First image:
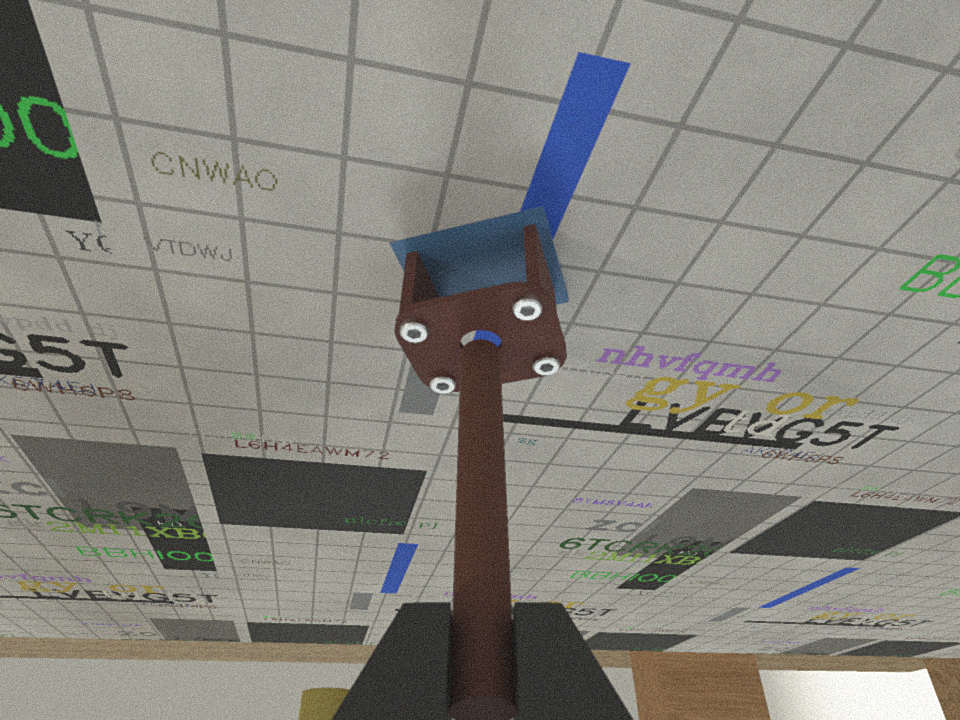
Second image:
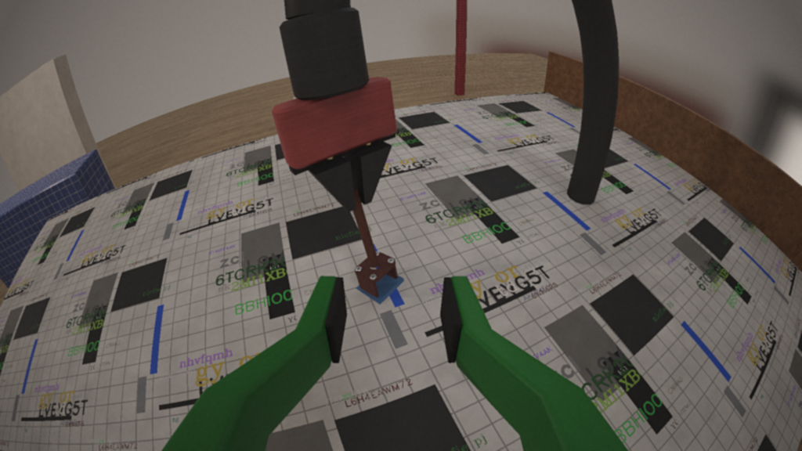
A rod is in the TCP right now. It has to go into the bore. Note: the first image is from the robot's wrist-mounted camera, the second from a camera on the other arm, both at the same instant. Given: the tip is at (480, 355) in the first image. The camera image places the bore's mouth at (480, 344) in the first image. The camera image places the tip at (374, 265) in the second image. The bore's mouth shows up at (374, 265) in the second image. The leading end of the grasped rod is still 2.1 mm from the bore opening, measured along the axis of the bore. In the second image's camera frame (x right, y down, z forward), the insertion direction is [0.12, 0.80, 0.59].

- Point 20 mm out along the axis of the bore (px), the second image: (371, 250)
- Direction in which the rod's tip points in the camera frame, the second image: [0.21, 0.87, 0.44]
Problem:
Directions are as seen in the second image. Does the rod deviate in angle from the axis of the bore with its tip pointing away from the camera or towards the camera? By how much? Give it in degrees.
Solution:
10 degrees towards
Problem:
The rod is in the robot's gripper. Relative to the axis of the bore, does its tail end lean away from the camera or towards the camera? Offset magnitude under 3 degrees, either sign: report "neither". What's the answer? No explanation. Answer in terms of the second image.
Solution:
Away
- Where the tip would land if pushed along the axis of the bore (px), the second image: (375, 266)
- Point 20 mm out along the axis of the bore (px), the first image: (480, 413)
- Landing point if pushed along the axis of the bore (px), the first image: (480, 348)
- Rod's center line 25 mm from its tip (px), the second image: (368, 243)
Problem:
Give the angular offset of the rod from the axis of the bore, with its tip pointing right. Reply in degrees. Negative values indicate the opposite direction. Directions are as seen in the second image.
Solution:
3
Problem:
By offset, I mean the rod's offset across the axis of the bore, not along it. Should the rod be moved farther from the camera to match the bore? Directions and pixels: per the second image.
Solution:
Yes
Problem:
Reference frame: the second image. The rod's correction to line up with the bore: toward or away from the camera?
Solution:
Away
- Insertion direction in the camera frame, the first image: [0.01, -0.76, 0.65]
